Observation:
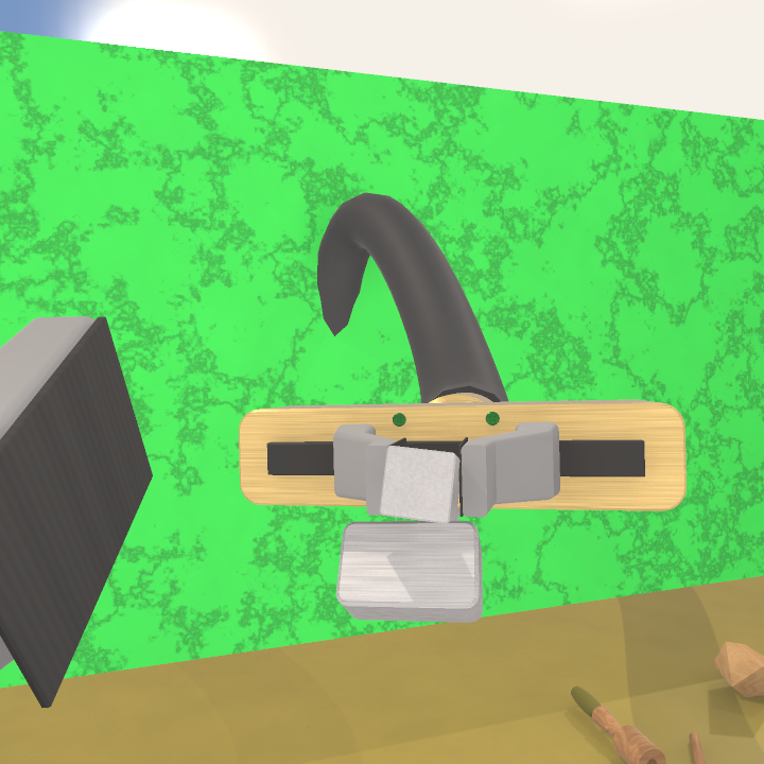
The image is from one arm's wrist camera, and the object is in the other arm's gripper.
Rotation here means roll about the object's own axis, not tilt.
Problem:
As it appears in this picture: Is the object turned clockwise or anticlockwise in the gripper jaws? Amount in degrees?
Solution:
Clockwise, 6.6°
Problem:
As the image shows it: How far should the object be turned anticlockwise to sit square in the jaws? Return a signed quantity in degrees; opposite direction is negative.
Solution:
6.6
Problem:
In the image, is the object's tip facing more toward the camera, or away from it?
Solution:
Toward
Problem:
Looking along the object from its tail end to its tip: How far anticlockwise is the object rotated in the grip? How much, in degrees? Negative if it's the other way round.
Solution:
6.6
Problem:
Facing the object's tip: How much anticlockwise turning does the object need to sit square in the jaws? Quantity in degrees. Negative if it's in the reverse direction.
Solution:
6.6
